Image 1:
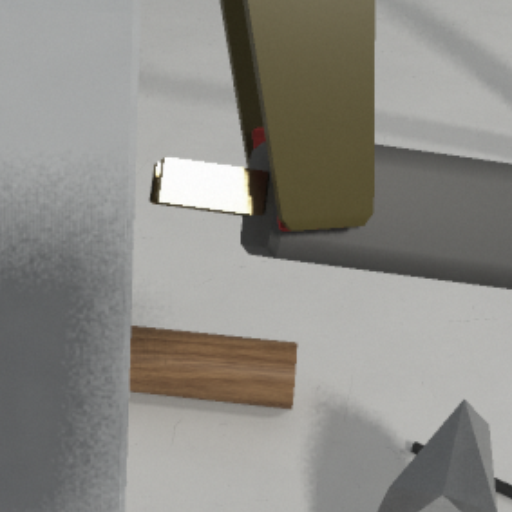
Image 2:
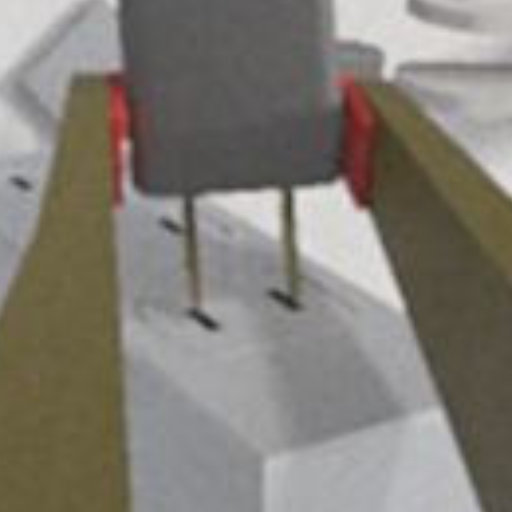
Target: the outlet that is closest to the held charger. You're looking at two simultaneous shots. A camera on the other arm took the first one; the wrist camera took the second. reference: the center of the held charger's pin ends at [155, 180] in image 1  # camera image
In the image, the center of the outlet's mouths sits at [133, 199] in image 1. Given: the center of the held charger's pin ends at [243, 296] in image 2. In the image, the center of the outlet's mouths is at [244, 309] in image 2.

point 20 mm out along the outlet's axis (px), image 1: [270, 202]
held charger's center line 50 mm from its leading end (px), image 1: [482, 225]
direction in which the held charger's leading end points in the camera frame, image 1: [-0.98, -0.14, -0.10]
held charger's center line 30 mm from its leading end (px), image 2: [226, 68]
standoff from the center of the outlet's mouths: 3 mm
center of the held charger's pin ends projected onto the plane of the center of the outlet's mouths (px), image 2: [244, 318]
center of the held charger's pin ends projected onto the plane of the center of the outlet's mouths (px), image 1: [134, 180]

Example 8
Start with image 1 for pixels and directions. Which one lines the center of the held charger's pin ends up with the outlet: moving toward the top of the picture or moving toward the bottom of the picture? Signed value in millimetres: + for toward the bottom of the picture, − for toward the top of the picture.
3

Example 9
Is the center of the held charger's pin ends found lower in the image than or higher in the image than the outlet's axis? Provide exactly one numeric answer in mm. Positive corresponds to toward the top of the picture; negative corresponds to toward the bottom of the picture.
3

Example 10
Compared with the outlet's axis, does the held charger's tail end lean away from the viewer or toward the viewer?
away

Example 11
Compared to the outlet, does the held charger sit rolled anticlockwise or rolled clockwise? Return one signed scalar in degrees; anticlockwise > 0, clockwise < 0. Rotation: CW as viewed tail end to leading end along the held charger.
-26.3

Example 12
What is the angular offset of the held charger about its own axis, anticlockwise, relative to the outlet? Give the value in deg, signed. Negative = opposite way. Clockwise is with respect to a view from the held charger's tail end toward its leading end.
-26.3

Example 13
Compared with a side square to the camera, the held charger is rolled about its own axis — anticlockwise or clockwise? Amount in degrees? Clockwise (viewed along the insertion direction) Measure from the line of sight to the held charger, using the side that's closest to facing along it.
clockwise, 3.0°

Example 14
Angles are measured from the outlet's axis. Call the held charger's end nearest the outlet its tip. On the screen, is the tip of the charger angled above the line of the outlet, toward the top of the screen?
Yes

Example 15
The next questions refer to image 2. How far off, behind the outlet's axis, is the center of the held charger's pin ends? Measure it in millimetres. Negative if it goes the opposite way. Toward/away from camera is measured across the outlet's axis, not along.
-3

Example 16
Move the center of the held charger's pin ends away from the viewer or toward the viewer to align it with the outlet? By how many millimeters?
away, 3 mm

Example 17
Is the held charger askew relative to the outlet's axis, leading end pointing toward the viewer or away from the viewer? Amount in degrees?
toward, 6.0°

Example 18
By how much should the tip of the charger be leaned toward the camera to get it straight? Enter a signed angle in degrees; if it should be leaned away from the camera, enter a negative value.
-6.0°
